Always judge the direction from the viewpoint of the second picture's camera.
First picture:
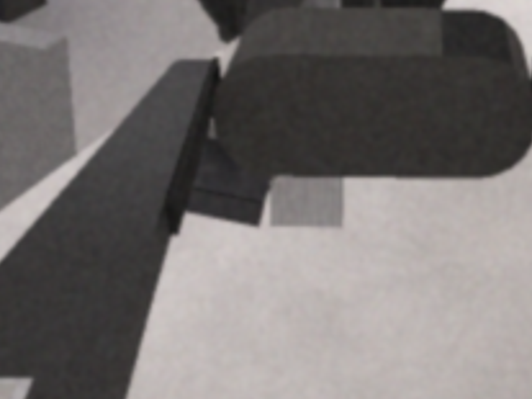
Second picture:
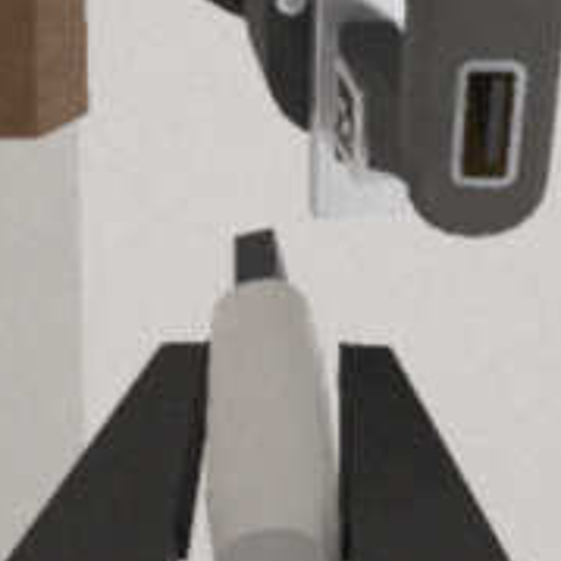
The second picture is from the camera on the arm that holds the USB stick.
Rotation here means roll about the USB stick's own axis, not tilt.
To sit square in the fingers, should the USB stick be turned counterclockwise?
No
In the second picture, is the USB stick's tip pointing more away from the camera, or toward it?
Away
